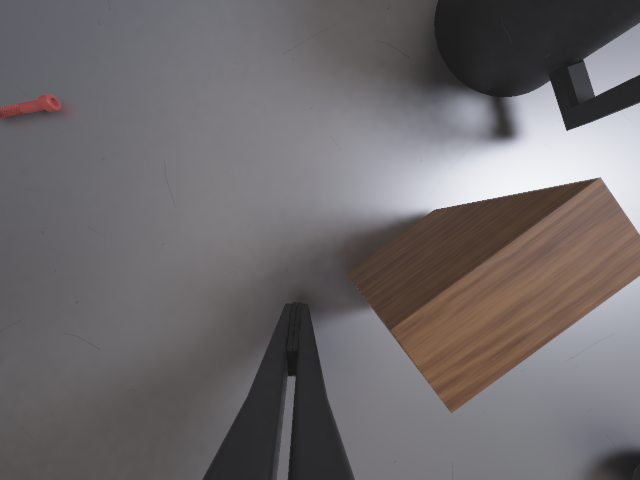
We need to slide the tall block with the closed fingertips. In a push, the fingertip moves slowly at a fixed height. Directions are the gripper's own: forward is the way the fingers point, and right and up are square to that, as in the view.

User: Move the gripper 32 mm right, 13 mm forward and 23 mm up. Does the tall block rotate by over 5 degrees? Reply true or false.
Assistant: true

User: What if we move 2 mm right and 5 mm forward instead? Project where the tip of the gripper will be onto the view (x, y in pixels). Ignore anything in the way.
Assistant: (301, 308)

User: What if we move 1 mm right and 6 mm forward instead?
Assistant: (299, 306)

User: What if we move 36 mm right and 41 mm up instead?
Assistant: (379, 247)

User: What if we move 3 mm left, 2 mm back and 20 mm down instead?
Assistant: (292, 344)
